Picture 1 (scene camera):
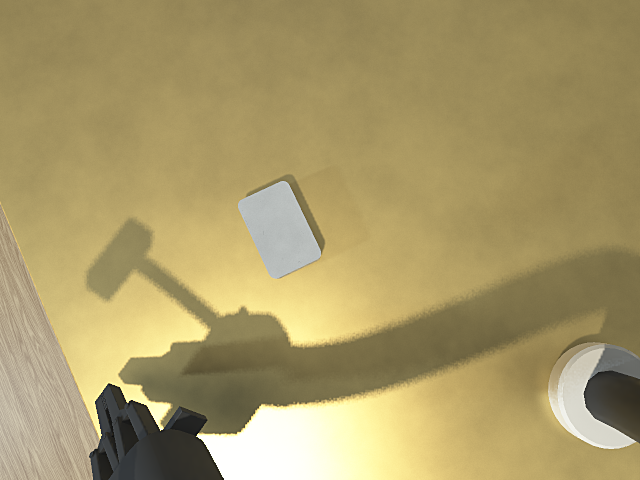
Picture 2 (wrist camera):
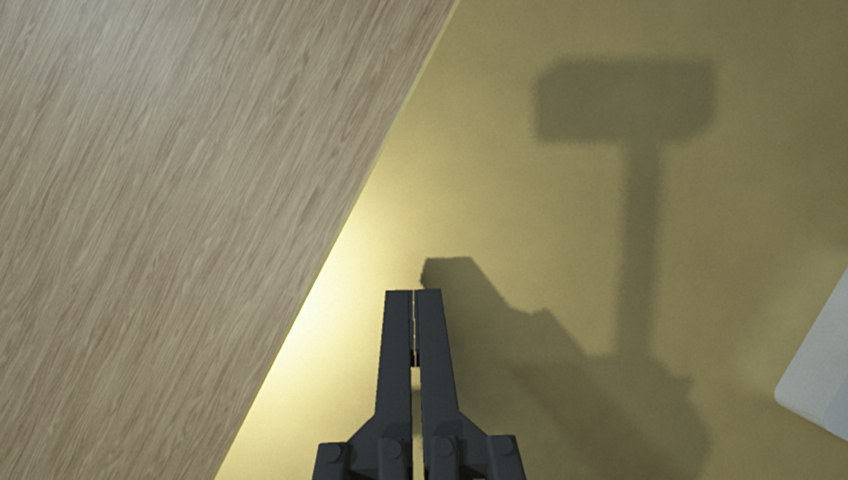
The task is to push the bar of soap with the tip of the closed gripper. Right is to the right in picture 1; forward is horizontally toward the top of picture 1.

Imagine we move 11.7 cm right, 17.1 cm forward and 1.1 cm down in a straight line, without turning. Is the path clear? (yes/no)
no
